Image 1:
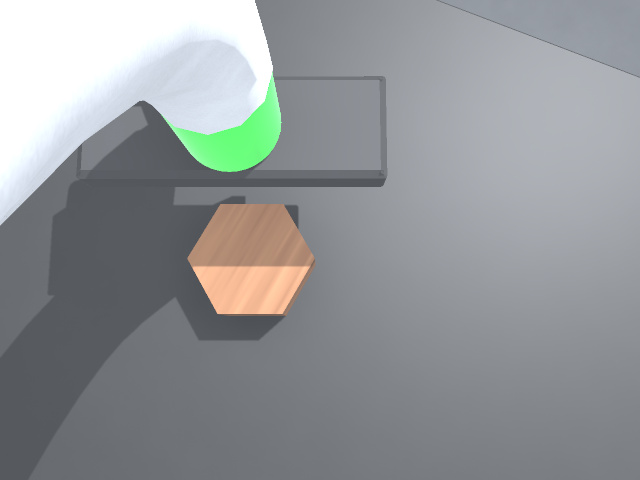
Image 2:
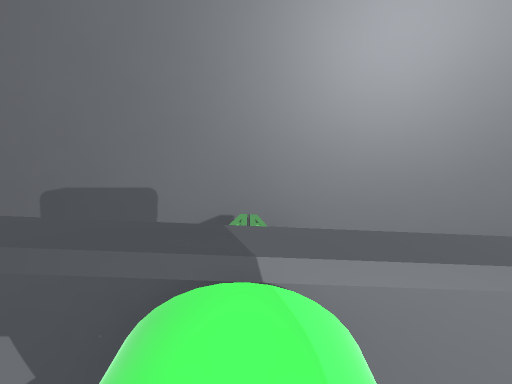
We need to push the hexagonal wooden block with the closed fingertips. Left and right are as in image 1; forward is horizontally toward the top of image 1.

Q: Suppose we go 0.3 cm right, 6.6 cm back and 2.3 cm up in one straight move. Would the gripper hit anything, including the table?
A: Yes.
